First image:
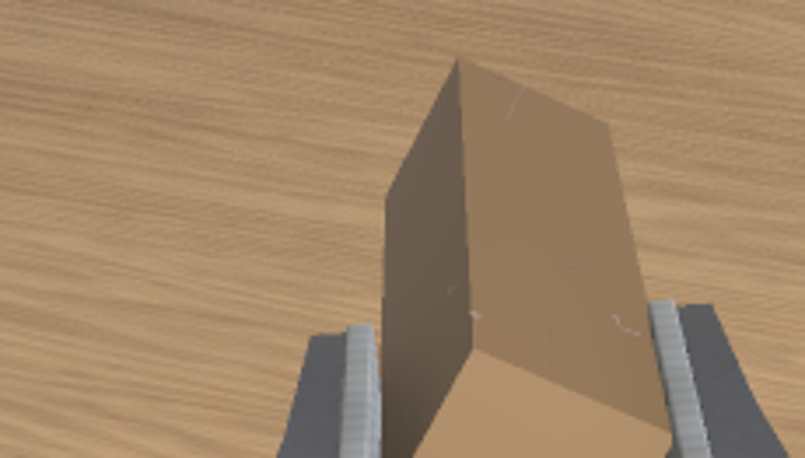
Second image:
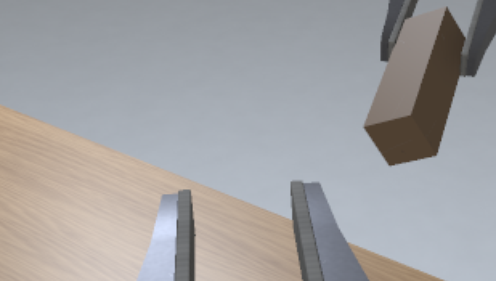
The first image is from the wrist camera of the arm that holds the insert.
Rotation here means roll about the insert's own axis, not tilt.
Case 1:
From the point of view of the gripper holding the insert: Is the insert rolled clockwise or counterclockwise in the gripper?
Clockwise
